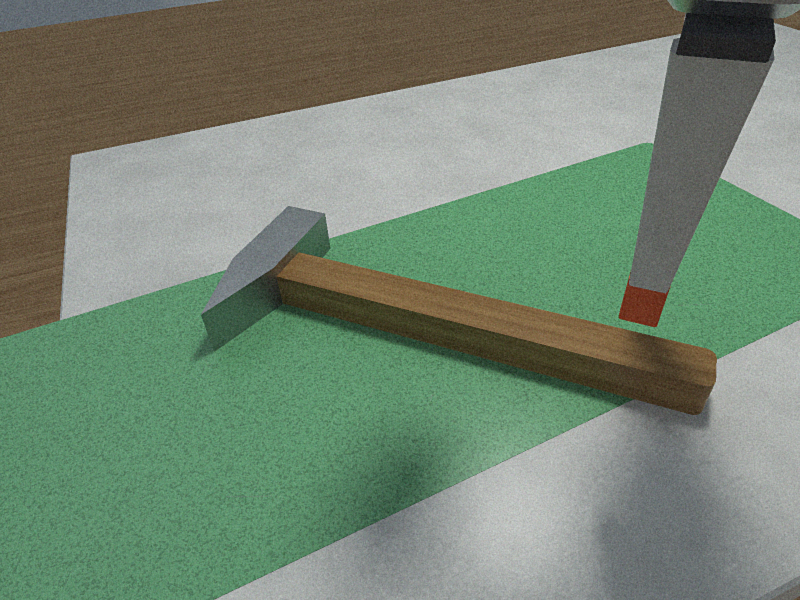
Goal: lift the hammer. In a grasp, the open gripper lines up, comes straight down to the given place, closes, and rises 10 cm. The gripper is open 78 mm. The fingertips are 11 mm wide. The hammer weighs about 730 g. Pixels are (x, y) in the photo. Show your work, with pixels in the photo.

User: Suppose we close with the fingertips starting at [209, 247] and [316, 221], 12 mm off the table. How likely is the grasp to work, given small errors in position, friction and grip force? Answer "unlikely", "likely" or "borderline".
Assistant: Way in: clear.
The fingers overlap it by 18 mm from their tips.
They only catch its edge, so the first finger pushes it aside.
Answer: unlikely
